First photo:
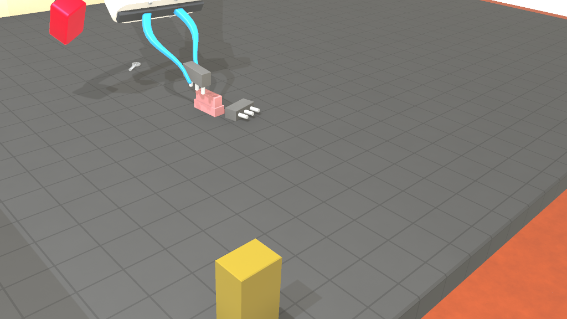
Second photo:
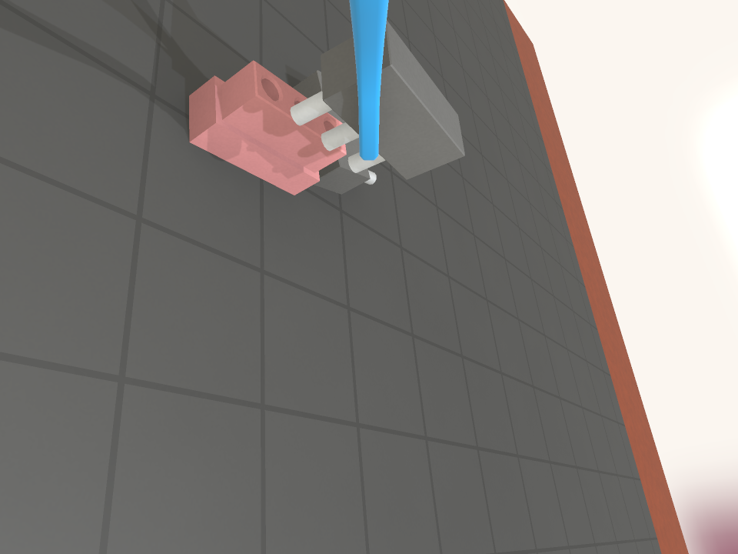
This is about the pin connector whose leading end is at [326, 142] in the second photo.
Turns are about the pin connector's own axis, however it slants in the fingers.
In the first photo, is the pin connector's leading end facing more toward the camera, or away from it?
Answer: Away
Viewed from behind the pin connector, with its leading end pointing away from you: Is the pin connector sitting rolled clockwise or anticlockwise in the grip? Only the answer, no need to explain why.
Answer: Anticlockwise
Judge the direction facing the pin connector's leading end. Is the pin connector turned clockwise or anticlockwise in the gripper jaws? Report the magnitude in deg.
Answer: 7.7° clockwise
